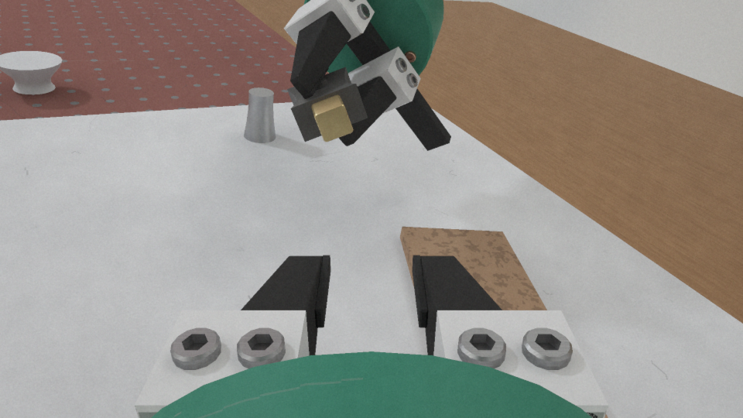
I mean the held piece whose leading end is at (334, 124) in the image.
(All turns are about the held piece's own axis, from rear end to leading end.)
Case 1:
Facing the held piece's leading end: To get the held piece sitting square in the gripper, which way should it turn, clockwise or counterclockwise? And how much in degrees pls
19 degrees counterclockwise

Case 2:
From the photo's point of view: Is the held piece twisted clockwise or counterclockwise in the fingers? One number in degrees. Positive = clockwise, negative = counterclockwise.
19

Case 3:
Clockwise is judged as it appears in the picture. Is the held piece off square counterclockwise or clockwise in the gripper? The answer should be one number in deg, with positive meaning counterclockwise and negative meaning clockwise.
-19
